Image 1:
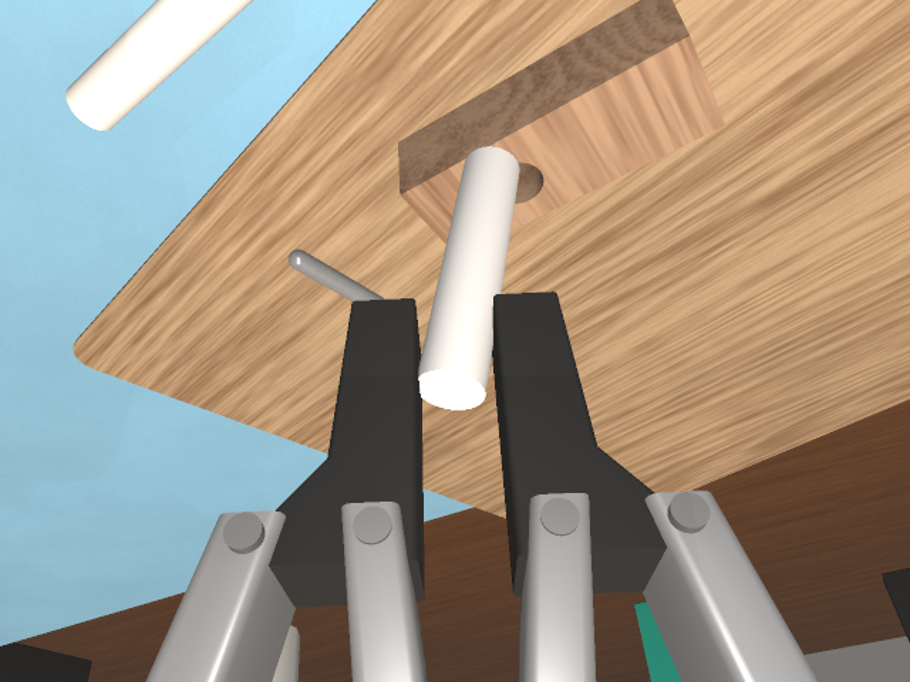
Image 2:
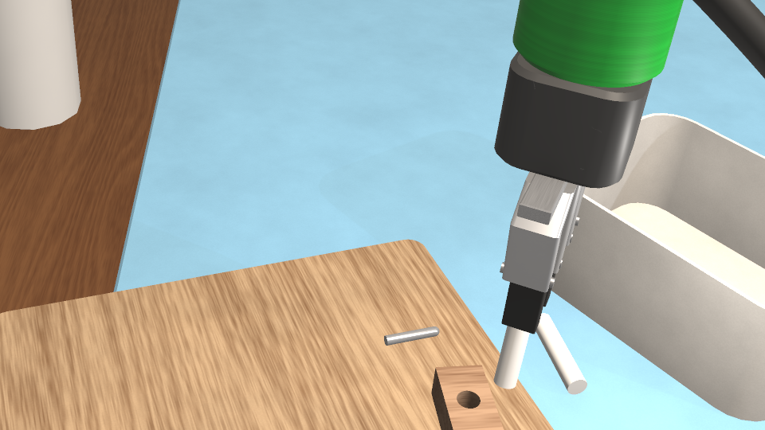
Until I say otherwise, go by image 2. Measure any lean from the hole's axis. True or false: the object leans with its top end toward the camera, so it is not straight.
False
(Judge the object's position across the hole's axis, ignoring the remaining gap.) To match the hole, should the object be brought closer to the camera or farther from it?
Closer
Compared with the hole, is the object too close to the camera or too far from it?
Too far
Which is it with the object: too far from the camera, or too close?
Too far from the camera, 5.0 mm.
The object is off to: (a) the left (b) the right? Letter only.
b
